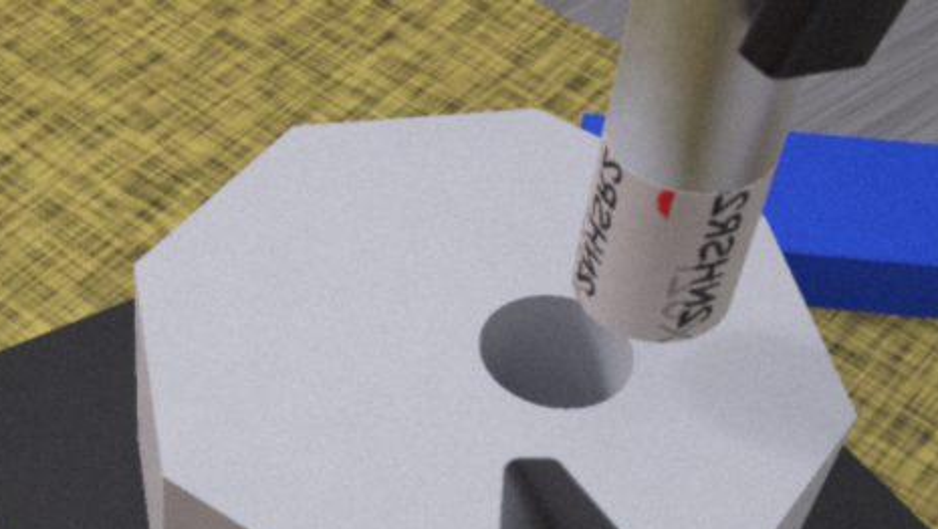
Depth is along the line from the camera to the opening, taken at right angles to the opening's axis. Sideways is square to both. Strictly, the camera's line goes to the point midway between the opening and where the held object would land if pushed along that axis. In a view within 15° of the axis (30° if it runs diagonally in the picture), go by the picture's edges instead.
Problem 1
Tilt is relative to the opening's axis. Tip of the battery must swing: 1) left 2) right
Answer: 1
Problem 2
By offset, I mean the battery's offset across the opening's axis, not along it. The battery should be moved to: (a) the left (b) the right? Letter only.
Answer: a
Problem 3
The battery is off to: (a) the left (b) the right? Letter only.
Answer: b
